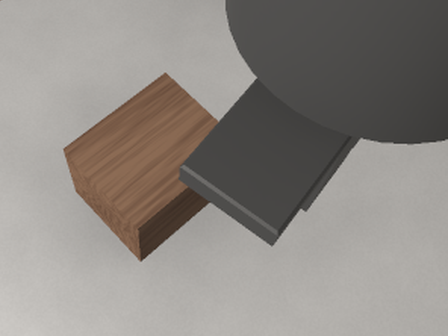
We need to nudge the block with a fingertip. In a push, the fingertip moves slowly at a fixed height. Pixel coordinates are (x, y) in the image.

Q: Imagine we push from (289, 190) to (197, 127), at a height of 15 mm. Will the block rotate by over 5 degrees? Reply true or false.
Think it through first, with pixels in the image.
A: In the image, it goes mostly left.
The center of mass is at (152, 168).
The push's line passes above the center of mass.
Pushing left, above the center of mass, turns it counterclockwise.
Answer: true
